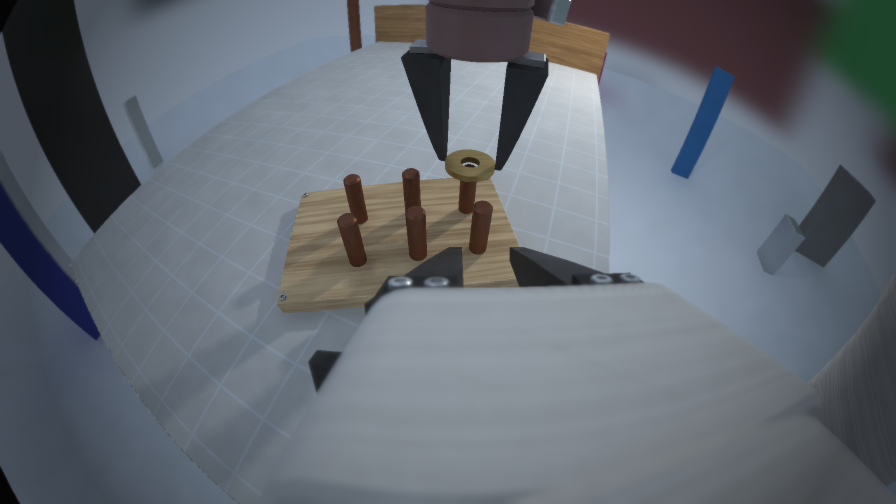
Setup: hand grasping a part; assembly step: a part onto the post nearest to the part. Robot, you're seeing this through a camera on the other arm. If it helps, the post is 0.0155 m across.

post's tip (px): (469, 167)
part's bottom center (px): (469, 167)
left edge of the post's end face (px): (463, 167)
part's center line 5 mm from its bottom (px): (470, 163)
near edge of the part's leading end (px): (468, 182)
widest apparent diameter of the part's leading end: 50 px
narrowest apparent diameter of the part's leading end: 27 px
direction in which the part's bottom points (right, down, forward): [-0.05, 0.66, 0.75]
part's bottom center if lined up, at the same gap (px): (469, 167)
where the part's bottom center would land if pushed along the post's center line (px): (469, 167)
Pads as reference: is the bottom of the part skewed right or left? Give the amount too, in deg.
Hard to tell from this view: somewhere between 30° left and 6° right. A closer look or another angle would help.
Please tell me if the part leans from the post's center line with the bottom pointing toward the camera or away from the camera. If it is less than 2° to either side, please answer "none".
none
